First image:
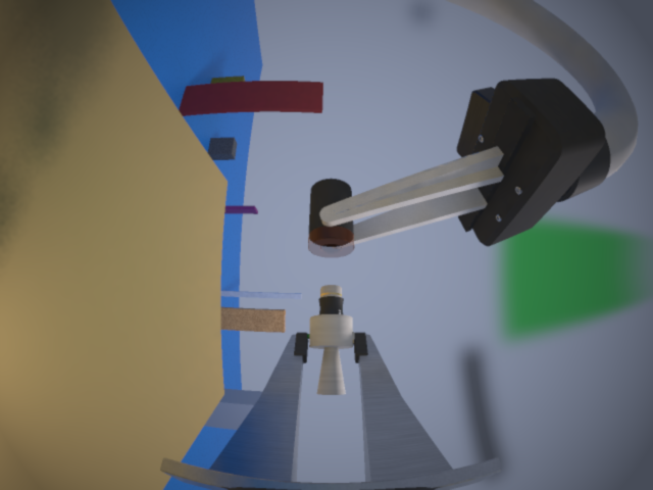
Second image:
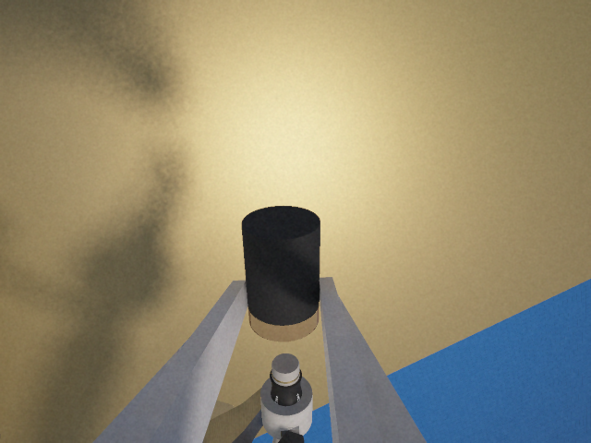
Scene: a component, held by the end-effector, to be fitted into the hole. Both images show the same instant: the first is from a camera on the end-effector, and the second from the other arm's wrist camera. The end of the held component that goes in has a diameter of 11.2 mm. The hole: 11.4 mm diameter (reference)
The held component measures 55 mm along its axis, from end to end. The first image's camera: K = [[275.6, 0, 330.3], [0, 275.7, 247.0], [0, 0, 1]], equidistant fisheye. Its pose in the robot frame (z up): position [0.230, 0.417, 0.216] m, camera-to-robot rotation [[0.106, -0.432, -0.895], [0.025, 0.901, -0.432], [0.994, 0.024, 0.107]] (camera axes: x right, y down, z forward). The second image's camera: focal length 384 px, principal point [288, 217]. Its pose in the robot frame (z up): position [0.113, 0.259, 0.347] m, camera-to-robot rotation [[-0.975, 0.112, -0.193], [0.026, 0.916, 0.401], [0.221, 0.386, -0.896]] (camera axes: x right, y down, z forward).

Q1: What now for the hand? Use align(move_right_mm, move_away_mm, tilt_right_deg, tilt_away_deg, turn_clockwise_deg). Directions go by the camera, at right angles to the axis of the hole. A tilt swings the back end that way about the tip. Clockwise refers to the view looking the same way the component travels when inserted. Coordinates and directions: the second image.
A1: align(0.0, 0.0, 0, 0, 0)
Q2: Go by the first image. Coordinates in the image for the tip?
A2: [331, 287]
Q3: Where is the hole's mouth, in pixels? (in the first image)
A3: [331, 248]
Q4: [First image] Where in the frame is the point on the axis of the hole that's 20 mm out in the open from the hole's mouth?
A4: [331, 282]
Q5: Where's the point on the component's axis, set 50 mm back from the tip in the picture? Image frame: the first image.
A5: [331, 384]
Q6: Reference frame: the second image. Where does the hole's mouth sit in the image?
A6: [284, 317]
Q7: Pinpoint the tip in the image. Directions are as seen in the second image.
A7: [285, 363]
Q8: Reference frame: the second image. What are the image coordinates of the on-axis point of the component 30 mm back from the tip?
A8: [287, 414]
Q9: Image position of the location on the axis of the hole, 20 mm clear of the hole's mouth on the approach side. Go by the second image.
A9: [285, 358]
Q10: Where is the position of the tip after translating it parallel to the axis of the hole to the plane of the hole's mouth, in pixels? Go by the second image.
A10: [284, 317]
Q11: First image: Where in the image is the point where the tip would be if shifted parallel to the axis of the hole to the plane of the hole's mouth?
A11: [331, 248]
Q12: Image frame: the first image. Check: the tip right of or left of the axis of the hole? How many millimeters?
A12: 0 mm
